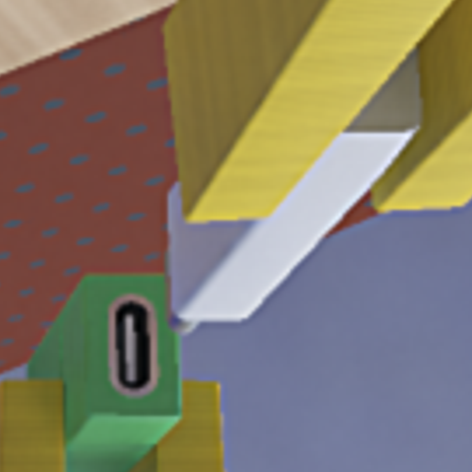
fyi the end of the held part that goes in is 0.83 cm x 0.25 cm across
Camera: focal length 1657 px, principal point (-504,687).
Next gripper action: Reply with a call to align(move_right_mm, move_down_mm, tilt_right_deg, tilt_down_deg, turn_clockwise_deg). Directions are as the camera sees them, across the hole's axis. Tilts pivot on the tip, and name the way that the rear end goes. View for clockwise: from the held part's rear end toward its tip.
align(0.0, -0.2, 0, 0, 0)
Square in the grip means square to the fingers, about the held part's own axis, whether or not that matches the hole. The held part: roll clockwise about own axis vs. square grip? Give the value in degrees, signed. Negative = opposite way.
3
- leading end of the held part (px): (179,290)
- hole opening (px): (132,345)
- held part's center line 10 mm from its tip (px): (219,240)
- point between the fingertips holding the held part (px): (311,113)
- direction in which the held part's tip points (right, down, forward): [0.08, 0.17, 0.98]
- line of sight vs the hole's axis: 27°
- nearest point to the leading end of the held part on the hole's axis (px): (178,287)
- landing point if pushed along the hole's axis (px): (132,347)
